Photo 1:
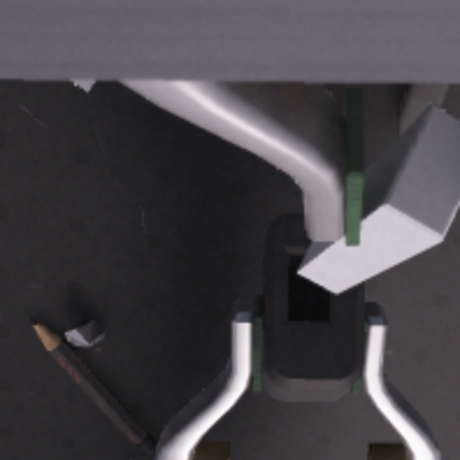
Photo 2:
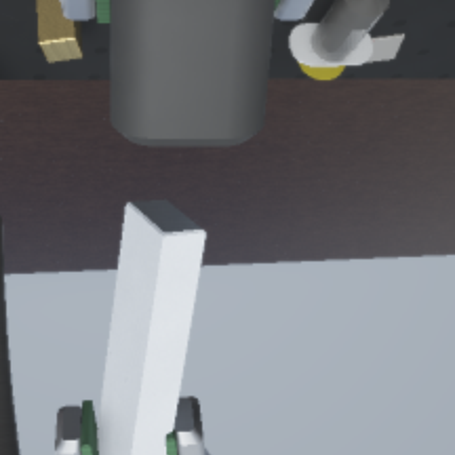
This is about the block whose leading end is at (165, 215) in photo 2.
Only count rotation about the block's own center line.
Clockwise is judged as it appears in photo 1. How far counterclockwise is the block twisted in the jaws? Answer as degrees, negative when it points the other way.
-27
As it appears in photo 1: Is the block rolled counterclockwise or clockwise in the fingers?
clockwise
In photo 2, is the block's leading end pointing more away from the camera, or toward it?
toward
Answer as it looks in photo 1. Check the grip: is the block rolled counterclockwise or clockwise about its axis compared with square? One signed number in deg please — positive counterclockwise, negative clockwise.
-27
